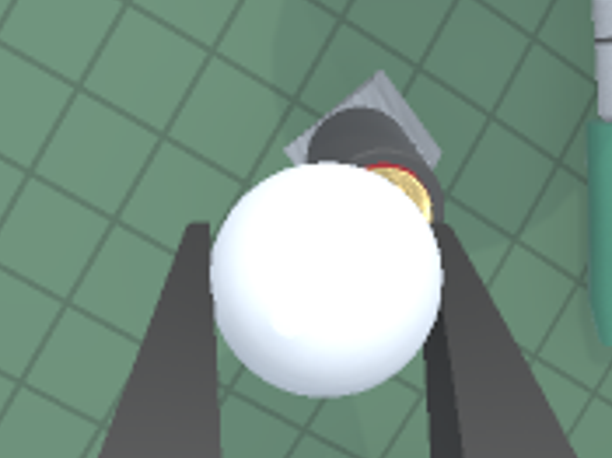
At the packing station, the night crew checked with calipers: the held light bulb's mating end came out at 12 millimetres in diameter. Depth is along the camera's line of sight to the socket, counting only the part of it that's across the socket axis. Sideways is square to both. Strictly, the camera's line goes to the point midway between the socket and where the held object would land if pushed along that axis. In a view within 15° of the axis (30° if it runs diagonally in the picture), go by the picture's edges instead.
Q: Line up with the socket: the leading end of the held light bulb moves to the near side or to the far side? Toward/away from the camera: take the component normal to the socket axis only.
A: Far side
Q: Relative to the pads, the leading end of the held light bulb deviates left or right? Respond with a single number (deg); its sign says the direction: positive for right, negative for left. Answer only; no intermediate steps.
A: 28
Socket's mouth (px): (383,211)
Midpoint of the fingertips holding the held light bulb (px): (316,231)
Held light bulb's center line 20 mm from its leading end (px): (342,261)
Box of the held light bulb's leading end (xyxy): [343, 167, 433, 257]
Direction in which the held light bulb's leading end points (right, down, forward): [0.47, -0.27, 0.84]
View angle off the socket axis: 18 degrees
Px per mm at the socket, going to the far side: 7.4
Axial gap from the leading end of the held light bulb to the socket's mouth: 5.9 mm
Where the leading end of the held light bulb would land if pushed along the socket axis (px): (381,199)
